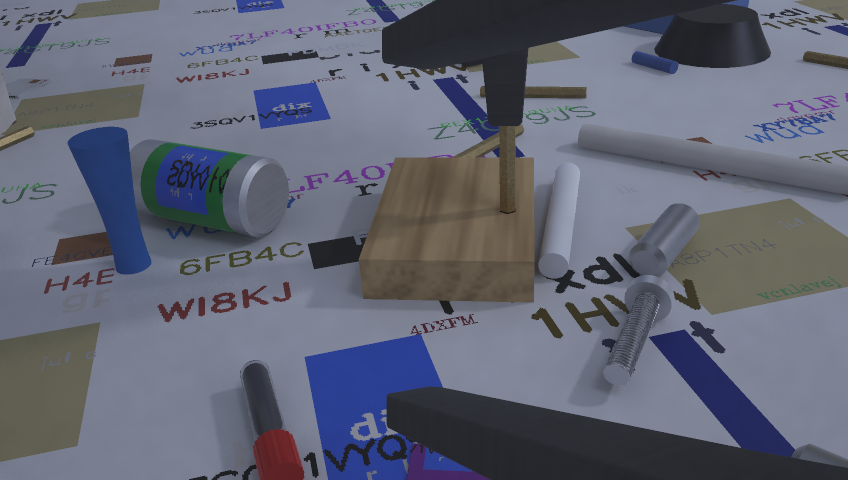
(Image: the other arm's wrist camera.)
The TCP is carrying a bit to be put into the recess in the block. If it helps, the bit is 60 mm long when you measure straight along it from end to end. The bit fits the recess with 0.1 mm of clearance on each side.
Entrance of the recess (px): x=507, y=209
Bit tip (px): x=507, y=209
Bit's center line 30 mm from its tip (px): x=507, y=135
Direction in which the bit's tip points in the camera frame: [0.05, 0.87, 0.50]
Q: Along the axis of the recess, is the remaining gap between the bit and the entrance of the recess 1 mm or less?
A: Yes
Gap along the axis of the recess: 0 mm
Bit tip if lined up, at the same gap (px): x=507, y=209
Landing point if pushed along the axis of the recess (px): x=507, y=209
